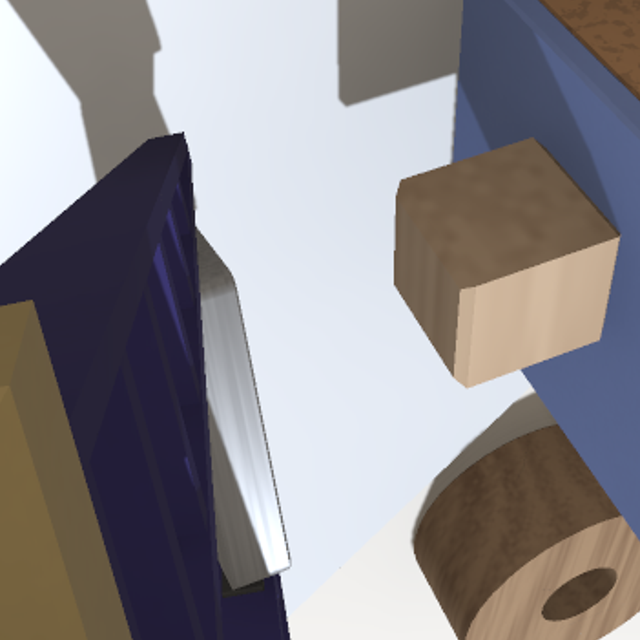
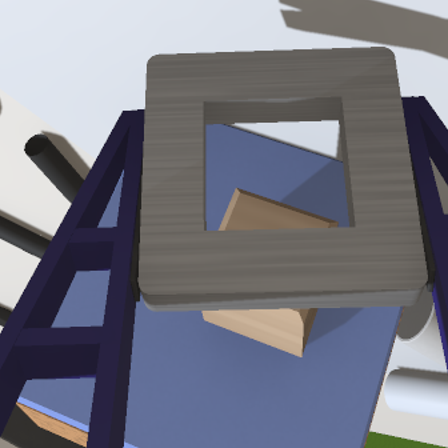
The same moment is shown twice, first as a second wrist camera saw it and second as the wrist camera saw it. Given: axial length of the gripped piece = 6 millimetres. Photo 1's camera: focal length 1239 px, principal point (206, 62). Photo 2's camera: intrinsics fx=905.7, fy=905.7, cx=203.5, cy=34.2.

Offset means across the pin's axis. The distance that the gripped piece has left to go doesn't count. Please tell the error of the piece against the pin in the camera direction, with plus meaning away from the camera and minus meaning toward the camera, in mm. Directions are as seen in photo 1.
-1.5 mm
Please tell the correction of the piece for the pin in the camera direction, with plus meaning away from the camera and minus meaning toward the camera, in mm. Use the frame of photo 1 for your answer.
+1.5 mm
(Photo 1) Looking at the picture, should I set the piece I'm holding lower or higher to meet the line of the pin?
lower
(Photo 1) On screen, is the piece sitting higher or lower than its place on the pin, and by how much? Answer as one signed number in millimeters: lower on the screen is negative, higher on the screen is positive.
+0.6 mm
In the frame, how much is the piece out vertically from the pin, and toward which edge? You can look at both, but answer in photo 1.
0.6 mm, toward the top edge
